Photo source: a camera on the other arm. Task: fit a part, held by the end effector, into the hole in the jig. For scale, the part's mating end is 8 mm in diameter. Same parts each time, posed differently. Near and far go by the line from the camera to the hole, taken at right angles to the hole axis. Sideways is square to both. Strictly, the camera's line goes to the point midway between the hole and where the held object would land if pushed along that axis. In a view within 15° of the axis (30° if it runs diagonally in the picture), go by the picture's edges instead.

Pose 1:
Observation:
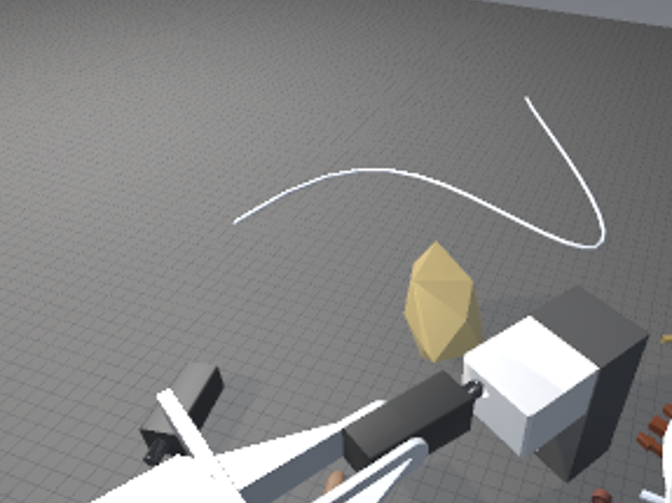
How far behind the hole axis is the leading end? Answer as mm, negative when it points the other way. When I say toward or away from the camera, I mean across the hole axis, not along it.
-3
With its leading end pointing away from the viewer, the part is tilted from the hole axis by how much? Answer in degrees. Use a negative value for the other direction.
3
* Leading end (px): (477, 387)
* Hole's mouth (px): (480, 389)
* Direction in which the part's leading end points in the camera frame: [0.76, -0.37, 0.53]
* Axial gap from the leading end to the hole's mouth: 3 mm

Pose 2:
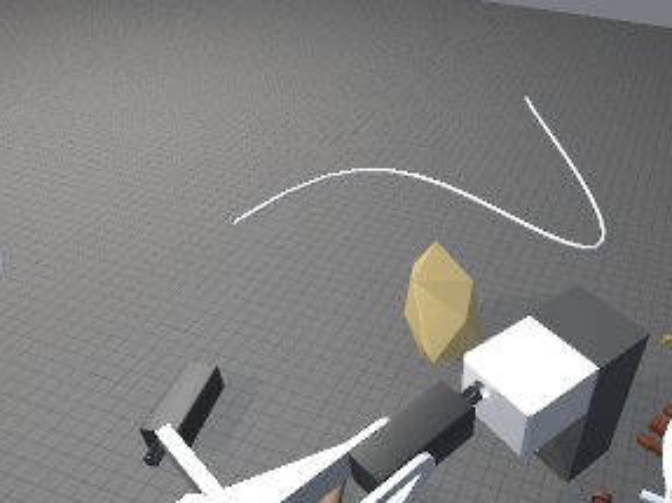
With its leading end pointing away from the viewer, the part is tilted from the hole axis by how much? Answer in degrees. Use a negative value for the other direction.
1
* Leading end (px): (476, 392)
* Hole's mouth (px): (480, 389)
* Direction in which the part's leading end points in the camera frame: [0.70, -0.49, 0.51]
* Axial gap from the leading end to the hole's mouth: 3 mm

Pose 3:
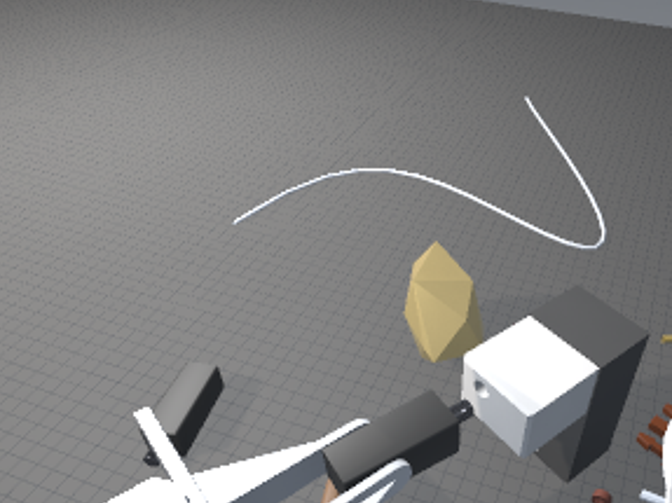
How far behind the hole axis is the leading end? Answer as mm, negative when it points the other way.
-6
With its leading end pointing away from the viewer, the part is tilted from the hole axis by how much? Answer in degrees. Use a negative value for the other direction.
-4
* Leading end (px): (469, 407)
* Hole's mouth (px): (480, 389)
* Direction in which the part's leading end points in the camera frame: [0.83, -0.39, 0.41]
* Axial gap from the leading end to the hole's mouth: 12 mm
